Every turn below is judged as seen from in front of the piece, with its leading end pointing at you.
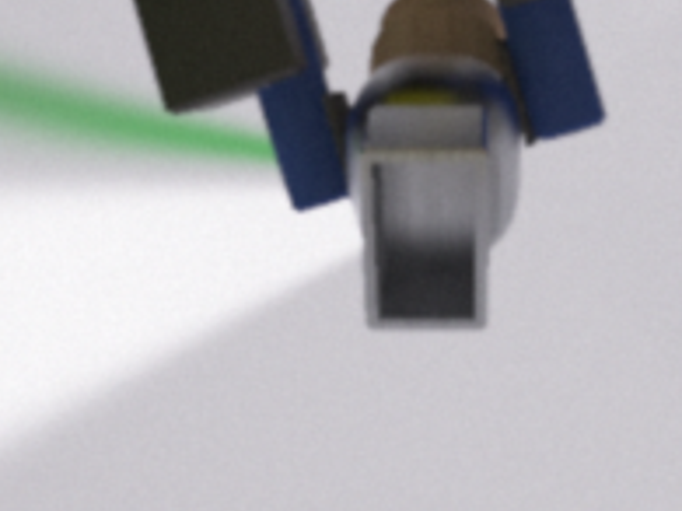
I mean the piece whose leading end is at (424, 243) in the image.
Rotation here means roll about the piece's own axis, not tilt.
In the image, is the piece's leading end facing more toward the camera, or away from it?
Toward
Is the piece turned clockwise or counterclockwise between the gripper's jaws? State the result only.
Clockwise
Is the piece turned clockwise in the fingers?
Yes
